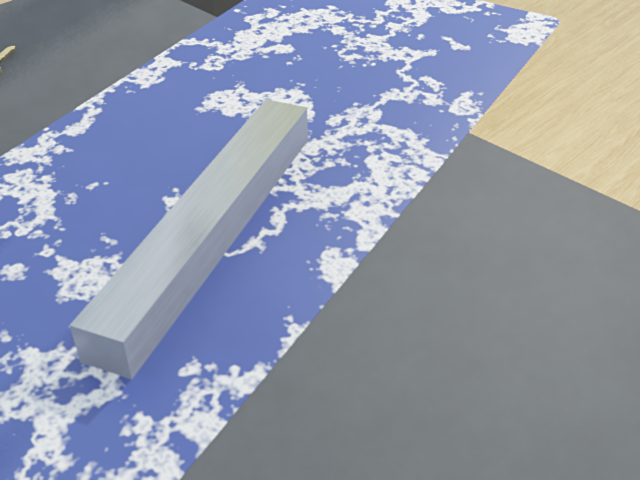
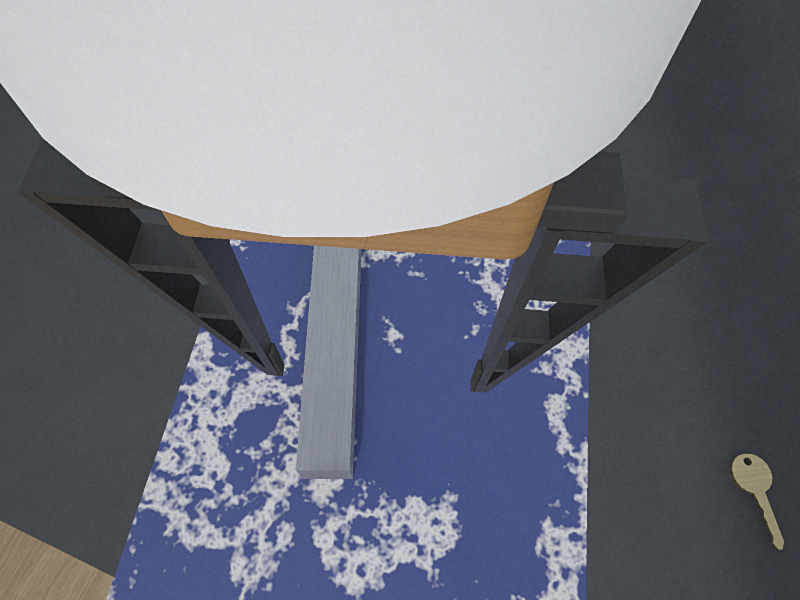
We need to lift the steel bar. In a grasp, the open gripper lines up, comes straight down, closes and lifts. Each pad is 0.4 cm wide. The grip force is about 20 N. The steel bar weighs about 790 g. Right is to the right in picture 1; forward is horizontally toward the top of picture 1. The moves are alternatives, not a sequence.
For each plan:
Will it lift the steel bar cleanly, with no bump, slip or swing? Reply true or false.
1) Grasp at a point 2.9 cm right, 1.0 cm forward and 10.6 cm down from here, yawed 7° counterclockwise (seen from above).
false
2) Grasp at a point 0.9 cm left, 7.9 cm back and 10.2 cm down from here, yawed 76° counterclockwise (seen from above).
false
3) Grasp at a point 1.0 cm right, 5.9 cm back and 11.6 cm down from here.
false
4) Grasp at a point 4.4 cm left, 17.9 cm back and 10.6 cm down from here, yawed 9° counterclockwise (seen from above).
false
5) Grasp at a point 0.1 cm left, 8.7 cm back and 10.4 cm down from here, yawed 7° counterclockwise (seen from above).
true
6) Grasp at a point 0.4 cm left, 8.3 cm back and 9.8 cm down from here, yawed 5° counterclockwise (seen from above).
true
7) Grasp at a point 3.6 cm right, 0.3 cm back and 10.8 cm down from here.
false
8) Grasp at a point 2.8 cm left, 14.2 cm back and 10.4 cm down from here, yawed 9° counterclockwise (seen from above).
false
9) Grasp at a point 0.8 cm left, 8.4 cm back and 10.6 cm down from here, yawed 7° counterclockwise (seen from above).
true
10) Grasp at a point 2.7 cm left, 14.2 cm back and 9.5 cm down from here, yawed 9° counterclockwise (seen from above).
false
